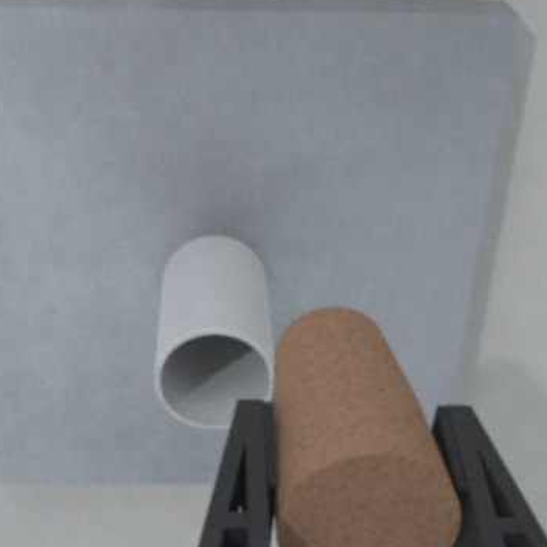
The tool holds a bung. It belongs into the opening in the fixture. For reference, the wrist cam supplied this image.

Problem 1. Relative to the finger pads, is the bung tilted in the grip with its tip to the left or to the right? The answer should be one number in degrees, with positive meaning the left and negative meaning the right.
1

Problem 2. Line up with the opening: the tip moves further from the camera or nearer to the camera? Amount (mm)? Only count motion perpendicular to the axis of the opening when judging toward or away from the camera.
Further, 29 mm

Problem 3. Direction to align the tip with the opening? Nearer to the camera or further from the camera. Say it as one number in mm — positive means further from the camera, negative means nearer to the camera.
29

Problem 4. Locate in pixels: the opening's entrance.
(215, 381)

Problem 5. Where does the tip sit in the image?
(330, 355)

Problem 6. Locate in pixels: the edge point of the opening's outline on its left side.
(160, 386)

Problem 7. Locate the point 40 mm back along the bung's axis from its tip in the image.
(364, 513)

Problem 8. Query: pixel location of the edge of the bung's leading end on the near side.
(328, 306)

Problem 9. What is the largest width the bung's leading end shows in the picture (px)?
112 px

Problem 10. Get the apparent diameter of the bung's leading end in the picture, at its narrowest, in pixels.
93 px

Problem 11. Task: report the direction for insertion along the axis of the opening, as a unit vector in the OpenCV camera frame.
[-0.02, -0.57, 0.82]

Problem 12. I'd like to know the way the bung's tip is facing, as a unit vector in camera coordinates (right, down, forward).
[-0.04, -0.57, 0.82]

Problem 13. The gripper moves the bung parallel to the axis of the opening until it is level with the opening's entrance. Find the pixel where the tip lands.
(311, 254)

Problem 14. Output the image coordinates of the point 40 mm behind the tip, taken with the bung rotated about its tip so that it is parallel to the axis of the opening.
(359, 513)

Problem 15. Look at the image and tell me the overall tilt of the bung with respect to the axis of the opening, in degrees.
1°
